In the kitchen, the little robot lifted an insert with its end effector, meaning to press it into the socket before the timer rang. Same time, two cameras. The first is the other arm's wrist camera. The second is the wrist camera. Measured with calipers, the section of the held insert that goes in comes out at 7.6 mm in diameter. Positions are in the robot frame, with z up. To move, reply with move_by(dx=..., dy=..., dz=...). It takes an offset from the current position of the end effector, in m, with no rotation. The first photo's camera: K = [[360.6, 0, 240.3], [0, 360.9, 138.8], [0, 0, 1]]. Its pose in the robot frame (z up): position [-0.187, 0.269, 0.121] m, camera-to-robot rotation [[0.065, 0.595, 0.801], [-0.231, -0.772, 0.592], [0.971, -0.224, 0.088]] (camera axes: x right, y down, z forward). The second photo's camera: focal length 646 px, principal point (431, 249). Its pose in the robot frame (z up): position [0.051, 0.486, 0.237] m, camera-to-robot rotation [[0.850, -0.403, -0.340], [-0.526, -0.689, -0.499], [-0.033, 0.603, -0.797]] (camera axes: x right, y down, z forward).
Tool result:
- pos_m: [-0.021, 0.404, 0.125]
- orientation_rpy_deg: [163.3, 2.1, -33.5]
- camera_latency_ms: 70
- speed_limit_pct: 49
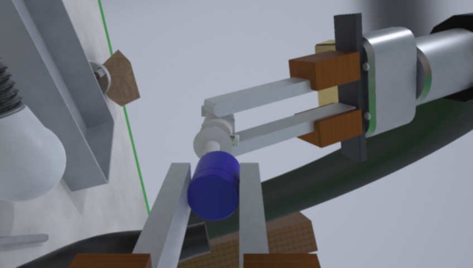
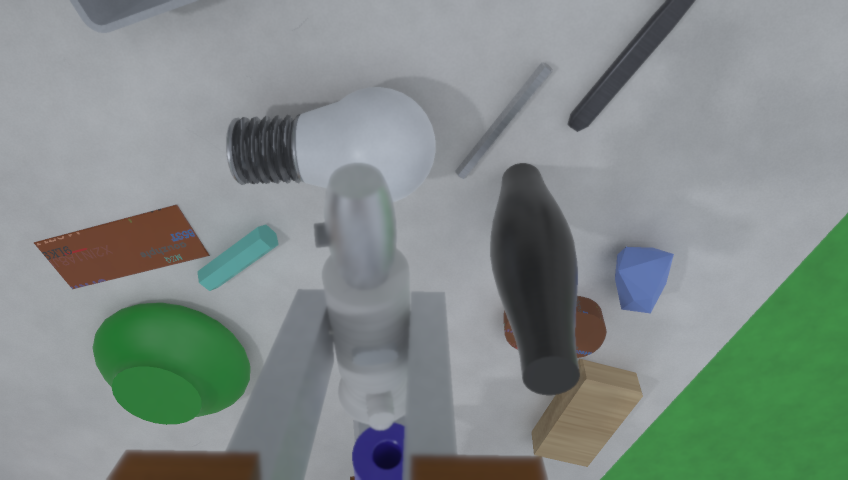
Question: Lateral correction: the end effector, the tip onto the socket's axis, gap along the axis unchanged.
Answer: move_by(dx=0.001, dy=-0.002, dz=0.005)
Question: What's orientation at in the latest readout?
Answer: [163.3, 2.1, -33.5]
